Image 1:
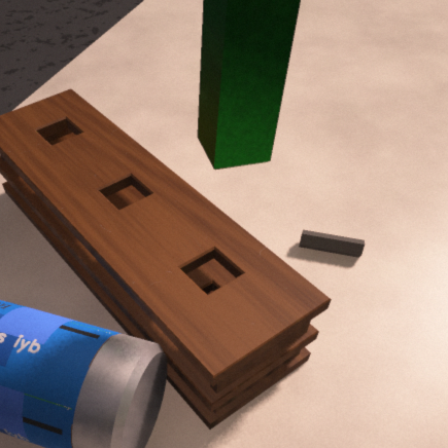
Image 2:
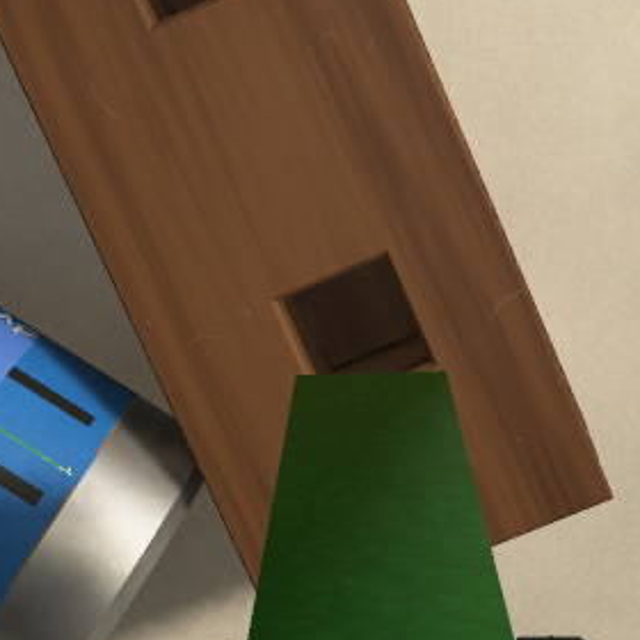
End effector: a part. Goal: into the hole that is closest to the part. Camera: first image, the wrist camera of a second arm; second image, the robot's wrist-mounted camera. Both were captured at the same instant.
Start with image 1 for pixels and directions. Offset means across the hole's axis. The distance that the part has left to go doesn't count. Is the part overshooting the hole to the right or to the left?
right
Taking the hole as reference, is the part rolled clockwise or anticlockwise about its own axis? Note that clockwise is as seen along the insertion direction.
clockwise
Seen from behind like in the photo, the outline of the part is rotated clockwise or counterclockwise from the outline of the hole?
clockwise
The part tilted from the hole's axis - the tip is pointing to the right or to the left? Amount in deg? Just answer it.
2.1° left
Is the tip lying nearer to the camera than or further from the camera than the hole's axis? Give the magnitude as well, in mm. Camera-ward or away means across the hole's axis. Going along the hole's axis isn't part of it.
0.2 mm nearer
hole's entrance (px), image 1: (211, 269)
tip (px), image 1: (232, 151)
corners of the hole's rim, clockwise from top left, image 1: (179, 267), (214, 247), (242, 272), (207, 293)
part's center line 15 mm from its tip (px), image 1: (240, 80)
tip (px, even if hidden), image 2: (373, 443)
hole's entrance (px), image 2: (353, 332)
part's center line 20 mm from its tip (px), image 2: (375, 517)
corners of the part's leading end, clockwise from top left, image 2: (303, 380), (438, 376), (441, 506), (308, 510)
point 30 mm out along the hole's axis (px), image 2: (338, 403)
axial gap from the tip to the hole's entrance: 38.2 mm
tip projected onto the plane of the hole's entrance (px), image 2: (385, 344)
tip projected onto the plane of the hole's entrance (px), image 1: (223, 270)
